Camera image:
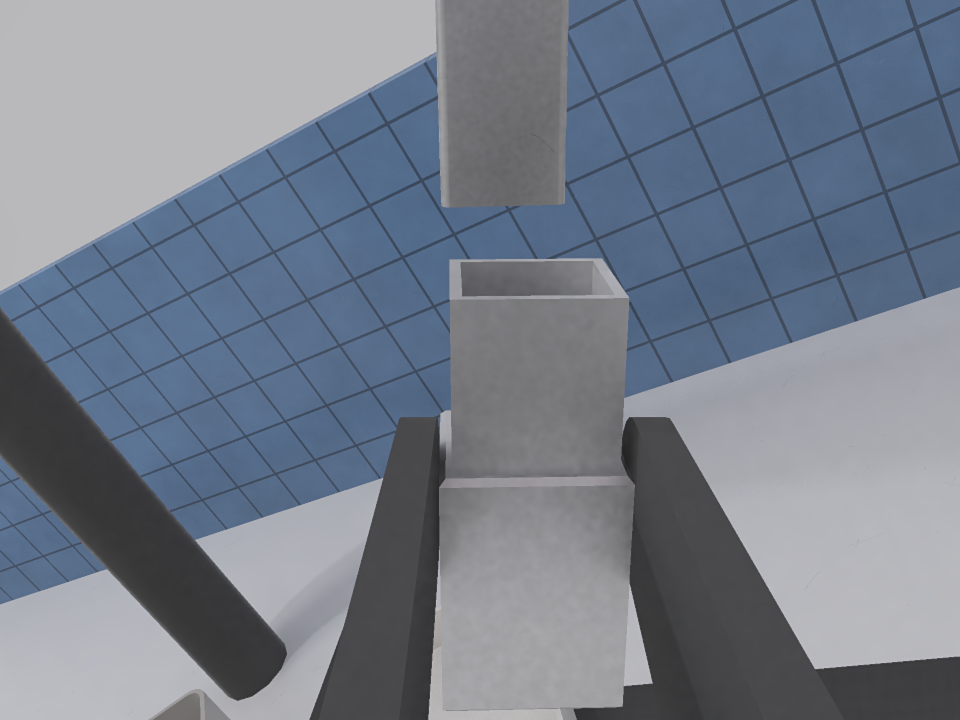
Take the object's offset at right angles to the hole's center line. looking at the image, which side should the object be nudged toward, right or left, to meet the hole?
right
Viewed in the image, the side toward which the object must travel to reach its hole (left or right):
Right
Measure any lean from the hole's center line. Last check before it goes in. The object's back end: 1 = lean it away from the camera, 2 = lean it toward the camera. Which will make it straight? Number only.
1
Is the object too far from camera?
Yes
